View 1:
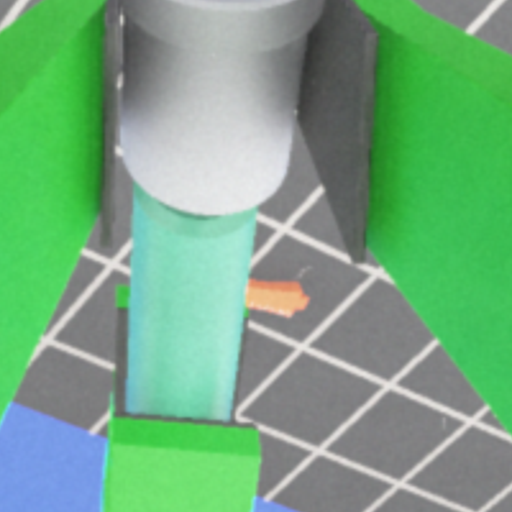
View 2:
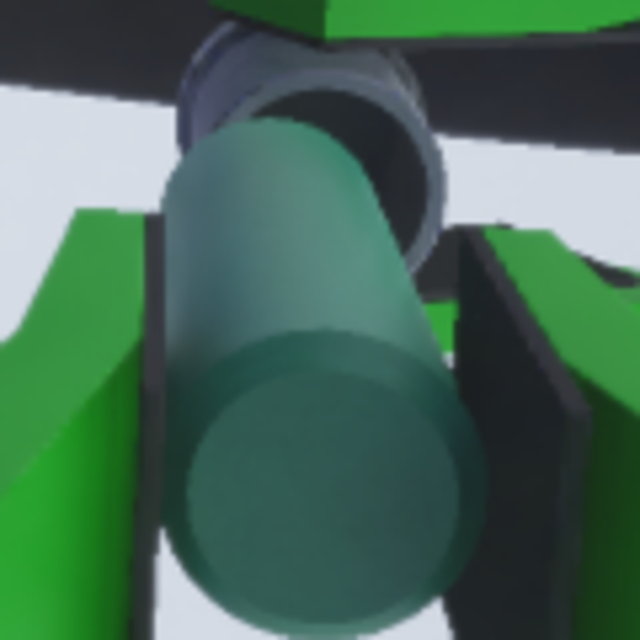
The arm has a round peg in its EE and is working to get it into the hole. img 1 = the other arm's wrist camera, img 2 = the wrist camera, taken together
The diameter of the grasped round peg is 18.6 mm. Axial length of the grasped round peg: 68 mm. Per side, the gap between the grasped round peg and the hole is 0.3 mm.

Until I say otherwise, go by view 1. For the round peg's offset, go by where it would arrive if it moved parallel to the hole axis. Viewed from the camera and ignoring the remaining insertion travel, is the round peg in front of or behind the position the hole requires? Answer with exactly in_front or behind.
behind

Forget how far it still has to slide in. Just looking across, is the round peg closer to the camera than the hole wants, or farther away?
farther away
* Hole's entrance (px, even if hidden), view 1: (203, 148)
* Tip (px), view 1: (196, 178)
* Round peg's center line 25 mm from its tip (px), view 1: (188, 280)
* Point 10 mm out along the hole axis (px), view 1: (199, 195)
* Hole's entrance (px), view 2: (321, 192)
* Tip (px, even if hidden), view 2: (266, 221)
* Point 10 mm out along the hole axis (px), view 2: (329, 217)
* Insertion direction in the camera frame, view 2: [0.12, -0.18, 0.98]
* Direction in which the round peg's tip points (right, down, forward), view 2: [0.12, -0.18, 0.98]
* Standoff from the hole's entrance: 12.9 mm
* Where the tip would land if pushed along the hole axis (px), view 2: (259, 189)
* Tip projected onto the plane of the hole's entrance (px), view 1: (201, 118)
